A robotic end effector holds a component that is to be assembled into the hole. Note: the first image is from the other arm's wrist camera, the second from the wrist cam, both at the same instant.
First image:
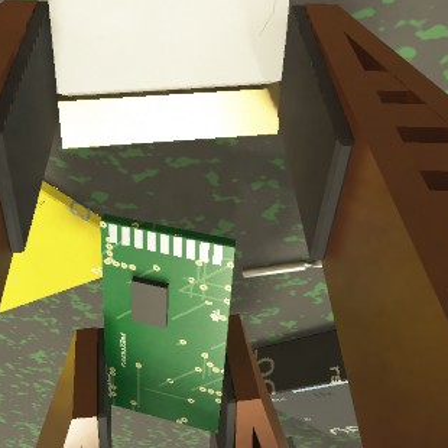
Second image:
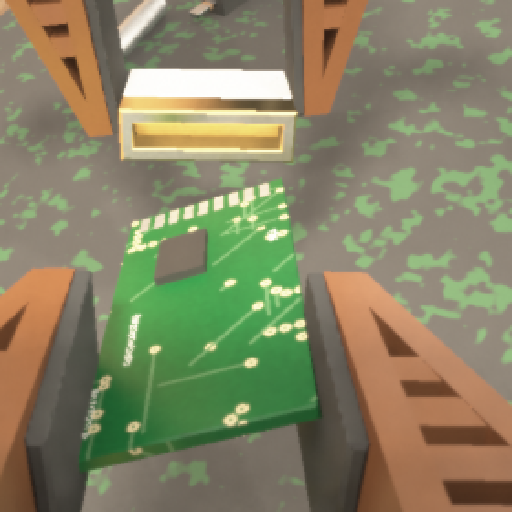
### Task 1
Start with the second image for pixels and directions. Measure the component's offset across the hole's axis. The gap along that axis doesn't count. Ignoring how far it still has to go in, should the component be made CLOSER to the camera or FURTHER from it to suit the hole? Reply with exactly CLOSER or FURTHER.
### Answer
CLOSER

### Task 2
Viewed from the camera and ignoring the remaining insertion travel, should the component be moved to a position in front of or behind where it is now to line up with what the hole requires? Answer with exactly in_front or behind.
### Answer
in_front

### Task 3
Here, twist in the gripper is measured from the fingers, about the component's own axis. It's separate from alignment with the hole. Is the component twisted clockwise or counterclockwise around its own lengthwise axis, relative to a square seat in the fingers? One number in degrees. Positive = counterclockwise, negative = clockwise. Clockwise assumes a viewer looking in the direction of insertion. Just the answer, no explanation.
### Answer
20

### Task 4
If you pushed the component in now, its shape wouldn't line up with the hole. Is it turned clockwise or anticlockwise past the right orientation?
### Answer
It's turned anticlockwise past it.

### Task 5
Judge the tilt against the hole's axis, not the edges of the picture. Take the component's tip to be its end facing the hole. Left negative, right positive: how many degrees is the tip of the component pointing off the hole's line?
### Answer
2°

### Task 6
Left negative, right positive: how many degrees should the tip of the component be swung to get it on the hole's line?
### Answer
-2°
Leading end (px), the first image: [167, 229]
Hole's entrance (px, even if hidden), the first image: [168, 124]
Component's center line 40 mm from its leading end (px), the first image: [162, 402]
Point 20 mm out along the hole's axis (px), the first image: [168, 240]
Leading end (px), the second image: [207, 205]
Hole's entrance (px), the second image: [207, 137]
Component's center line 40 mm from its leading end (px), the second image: [195, 413]
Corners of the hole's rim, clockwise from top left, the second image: [132, 123], [282, 125], [280, 150], [133, 148]
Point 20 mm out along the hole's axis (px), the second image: [207, 191]
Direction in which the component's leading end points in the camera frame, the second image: [0.03, -0.53, 0.85]
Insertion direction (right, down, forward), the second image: [0.01, -0.53, 0.85]
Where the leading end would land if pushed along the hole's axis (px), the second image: [207, 150]
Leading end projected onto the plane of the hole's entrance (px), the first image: [166, 115]

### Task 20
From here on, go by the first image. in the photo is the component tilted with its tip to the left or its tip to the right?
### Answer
right

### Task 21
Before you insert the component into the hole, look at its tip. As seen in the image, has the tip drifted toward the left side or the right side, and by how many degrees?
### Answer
The right side, 2 degrees

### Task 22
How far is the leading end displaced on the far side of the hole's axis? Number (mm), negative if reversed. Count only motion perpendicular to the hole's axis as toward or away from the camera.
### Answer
2.1

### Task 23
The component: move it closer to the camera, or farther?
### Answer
Closer
